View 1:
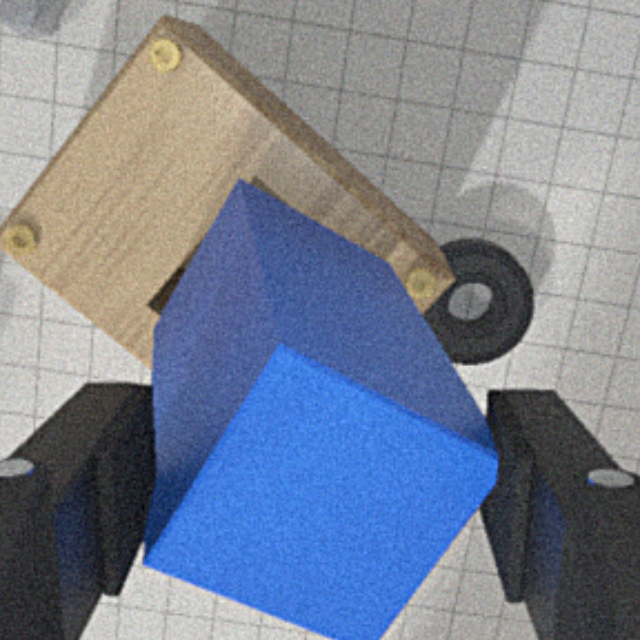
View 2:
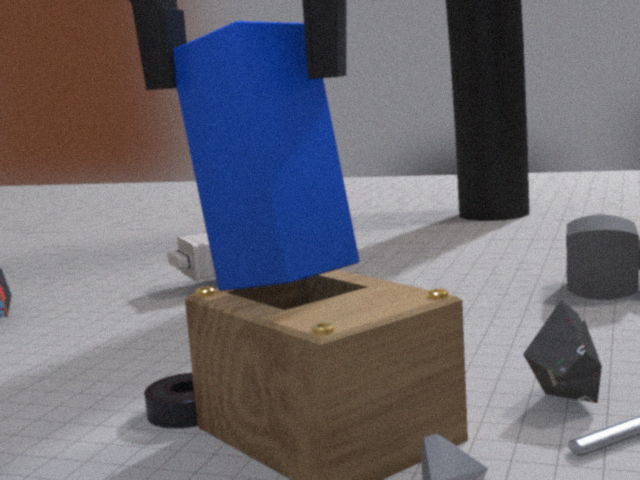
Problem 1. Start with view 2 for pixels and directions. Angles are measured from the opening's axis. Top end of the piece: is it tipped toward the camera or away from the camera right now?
away
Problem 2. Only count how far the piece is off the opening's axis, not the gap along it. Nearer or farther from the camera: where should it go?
farther
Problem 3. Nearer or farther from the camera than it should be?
nearer
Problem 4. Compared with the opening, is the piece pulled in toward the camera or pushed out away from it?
Pulled in
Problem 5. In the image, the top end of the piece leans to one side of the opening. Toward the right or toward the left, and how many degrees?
Toward the left, 7°
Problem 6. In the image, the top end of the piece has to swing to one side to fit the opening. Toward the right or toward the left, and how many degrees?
Toward the right, 7°
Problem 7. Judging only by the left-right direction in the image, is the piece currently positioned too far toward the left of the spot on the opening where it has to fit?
Yes
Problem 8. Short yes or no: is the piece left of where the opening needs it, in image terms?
Yes
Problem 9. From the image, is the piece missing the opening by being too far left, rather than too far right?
Yes
